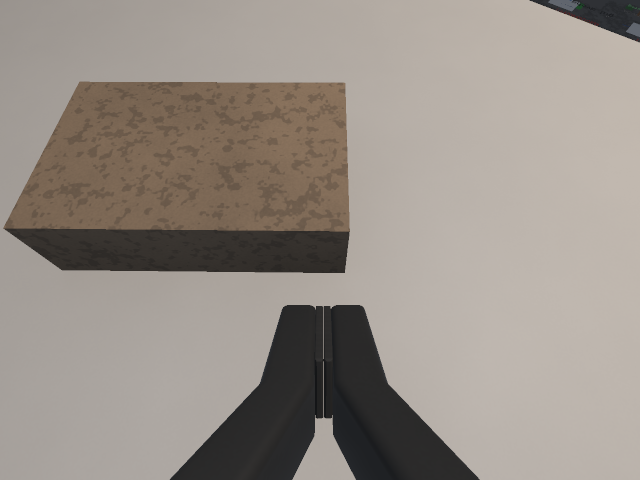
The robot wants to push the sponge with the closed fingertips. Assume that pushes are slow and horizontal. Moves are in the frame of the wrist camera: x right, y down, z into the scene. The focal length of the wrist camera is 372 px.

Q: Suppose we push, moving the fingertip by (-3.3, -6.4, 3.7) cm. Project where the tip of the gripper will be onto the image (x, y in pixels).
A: (238, 146)

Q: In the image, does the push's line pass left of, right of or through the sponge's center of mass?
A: Right of it

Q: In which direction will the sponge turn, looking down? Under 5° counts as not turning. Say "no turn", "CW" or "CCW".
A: CCW

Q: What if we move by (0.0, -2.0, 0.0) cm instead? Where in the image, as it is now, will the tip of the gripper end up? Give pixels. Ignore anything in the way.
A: (323, 264)

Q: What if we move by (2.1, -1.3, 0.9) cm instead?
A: (389, 282)
